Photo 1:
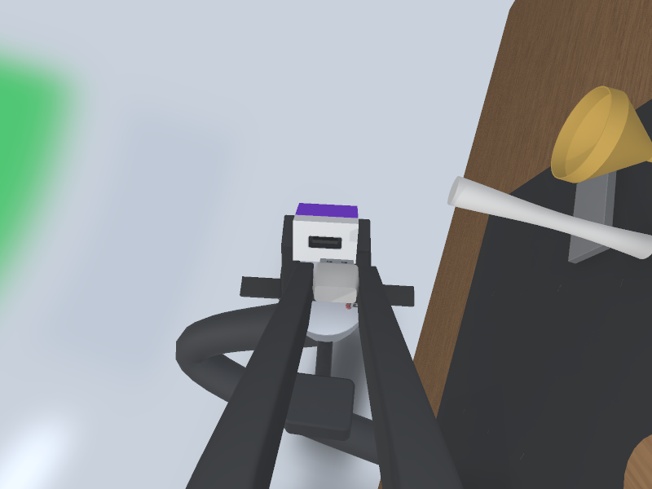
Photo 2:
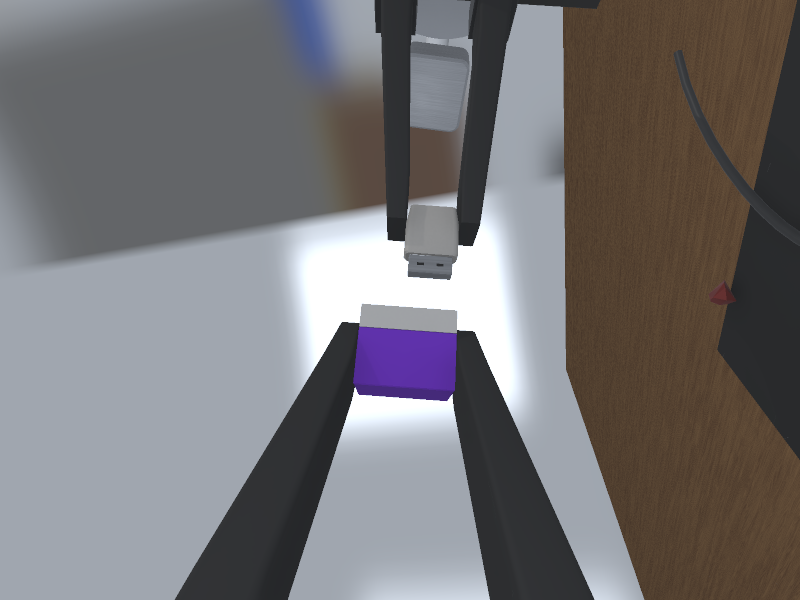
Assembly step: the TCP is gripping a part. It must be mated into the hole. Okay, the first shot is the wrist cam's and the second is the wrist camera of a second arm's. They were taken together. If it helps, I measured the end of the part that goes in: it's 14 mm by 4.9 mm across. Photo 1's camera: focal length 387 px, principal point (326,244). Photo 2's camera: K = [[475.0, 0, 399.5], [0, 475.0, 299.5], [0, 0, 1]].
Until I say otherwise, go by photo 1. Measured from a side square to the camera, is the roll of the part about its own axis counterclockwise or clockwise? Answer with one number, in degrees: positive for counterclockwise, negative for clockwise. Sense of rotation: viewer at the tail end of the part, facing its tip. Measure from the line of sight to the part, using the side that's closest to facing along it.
-1
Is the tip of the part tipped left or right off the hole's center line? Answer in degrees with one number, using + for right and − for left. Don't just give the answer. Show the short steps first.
Tip at (336,264)
20 mm back along its center line: (335,289)
If it were straight, that would be at (335,289)
The difference has a component of 0.1 px right
At about 2.7 px/mm, that's 0.1 / 2.7 = 0.0 mm
Its tail end leans asin(0.0 / 20) = 0° that way
=> 0
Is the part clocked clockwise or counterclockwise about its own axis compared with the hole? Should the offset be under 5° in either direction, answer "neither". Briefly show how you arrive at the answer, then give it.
Across its tip, its midline runs from (320,263) to (353,264)
Matched to the hole, that would run from (320,263) to (353,264)
So it's rolled about 0°
=> neither
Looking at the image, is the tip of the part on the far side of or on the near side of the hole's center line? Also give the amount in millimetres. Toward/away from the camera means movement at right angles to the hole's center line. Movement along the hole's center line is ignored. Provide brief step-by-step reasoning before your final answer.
Photo 1: tip at (336,264), hole at (325,242)
Photo 2: tip at (429,275), hole at (408,317)
Let g be the gap along the axis, d the offset away from photo 1's camera, and s the offset to the right in photo 1
s ≈ 5.8 mm
In photo 1 it looks 8.3 mm out along the axis: 0.42 g + 0.91 d - 0.04 s = 8.3
In photo 2 it looks 13.6 mm out along the axis: 0.95 g + 0.31 d + 0.01 s = 13.6
Solving: g = 13.2 mm, d = 3.3 mm
=> Far side, 3.3 mm
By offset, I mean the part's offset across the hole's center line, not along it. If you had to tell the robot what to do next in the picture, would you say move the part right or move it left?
I'd say move it left.
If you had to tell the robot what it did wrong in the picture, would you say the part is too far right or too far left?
I'd say it's too far right.
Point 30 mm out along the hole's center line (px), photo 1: (321,275)
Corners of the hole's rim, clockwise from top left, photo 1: (308,235), (341,237), (341,249), (308,247)
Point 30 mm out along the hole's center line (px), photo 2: (414,233)
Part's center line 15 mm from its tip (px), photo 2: (431,234)
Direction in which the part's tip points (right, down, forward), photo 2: [-0.07, 0.94, -0.34]
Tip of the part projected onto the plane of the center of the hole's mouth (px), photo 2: (427,315)
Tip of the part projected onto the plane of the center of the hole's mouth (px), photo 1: (337,250)
